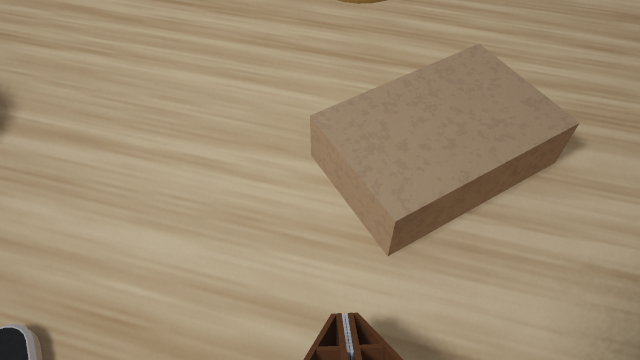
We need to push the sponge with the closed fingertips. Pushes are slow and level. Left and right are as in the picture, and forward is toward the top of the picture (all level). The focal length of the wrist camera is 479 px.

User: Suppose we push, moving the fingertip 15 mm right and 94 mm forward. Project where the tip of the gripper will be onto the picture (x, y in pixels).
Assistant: (371, 127)

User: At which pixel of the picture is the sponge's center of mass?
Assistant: (437, 140)

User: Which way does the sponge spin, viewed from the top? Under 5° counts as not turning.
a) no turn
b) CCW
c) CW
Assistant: c
